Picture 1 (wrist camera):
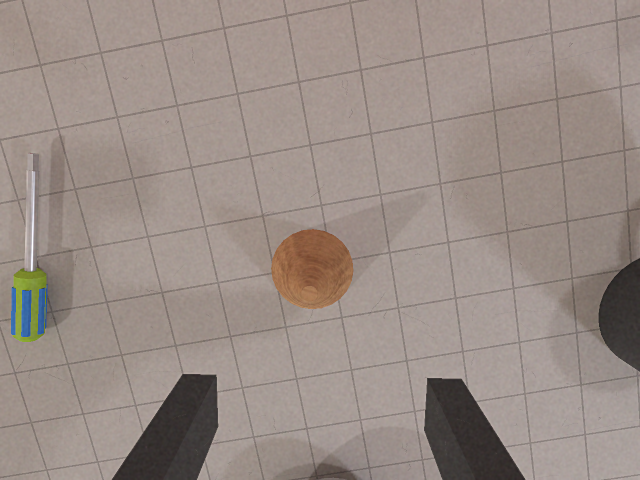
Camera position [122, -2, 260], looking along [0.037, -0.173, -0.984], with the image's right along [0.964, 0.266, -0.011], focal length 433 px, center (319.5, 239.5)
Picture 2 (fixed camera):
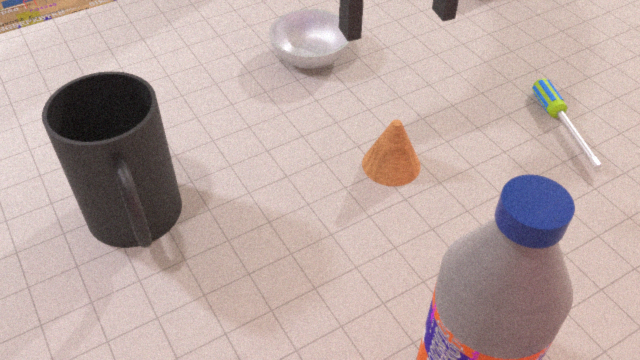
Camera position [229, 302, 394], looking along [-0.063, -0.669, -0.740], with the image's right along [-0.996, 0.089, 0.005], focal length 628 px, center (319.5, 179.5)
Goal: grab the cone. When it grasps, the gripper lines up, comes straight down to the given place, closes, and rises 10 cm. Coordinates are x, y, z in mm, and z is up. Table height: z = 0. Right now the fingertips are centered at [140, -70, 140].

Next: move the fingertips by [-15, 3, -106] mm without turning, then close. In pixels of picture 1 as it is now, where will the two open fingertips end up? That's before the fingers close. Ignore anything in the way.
[240, 280] and [354, 282]

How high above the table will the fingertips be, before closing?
33 mm

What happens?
It's held firmly, and lifts cleanly.
